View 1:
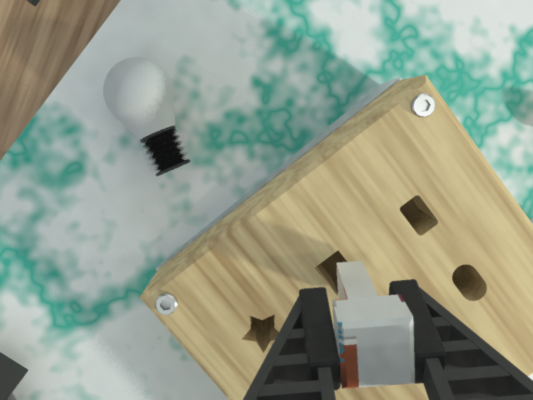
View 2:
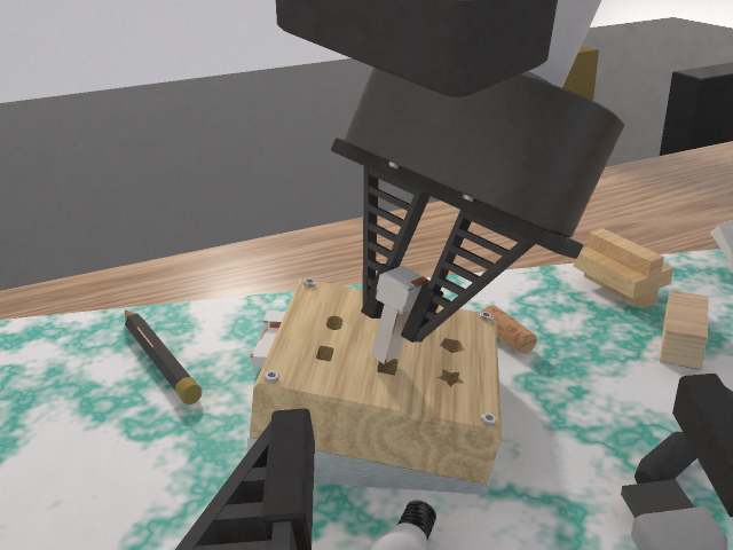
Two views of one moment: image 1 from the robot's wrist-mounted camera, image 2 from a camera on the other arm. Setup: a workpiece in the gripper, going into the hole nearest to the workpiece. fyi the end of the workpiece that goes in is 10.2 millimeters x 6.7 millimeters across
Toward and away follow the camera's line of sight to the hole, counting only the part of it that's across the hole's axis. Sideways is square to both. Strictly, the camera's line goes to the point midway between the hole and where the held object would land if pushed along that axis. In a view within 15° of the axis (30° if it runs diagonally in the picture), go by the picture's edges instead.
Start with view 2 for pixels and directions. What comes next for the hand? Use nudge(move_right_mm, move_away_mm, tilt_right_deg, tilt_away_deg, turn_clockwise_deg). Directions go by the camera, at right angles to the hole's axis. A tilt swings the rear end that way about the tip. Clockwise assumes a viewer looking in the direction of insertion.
nudge(1.7, -1.7, -3, -2, -33)
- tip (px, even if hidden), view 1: [349, 279]
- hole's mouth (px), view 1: [339, 274]
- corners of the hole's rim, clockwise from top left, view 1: [314, 267], [338, 250], [363, 282], [340, 299]
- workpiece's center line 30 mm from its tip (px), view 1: [370, 334]
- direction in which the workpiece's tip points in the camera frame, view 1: [0.02, -0.23, 0.97]
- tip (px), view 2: [385, 356]
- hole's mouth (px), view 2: [387, 365]
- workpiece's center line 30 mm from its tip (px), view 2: [401, 294]
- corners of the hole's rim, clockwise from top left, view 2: [379, 355], [398, 359], [395, 375], [376, 371]
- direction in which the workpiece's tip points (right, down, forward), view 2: [-0.20, 0.86, 0.46]
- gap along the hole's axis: 3 mm
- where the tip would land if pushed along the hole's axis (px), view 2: [384, 362]
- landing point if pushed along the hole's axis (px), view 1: [348, 276]

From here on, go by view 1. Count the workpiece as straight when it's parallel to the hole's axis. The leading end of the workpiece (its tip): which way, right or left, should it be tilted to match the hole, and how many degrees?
Left, 2°

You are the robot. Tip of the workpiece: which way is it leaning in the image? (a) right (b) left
a

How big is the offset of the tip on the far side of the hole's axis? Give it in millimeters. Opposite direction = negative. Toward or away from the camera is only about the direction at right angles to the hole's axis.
1

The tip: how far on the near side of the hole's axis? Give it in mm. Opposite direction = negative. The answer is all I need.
-1
